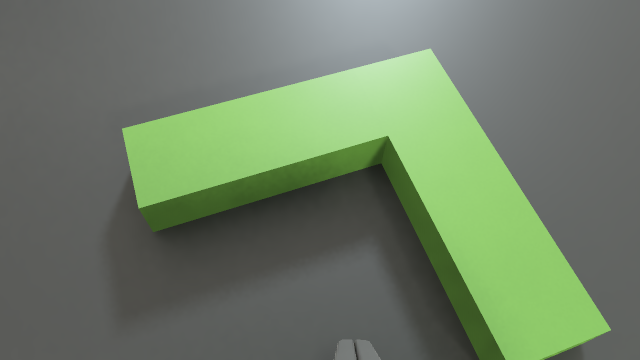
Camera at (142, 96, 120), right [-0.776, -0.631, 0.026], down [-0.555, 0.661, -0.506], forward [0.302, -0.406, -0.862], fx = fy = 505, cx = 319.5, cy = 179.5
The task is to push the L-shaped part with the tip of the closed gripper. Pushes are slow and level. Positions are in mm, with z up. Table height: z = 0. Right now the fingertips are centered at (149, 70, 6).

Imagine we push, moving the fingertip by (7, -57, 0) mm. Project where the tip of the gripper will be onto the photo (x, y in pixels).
(460, 163)

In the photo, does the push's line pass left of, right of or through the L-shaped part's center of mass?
Right of it

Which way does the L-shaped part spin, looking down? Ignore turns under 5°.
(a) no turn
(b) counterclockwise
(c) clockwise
b
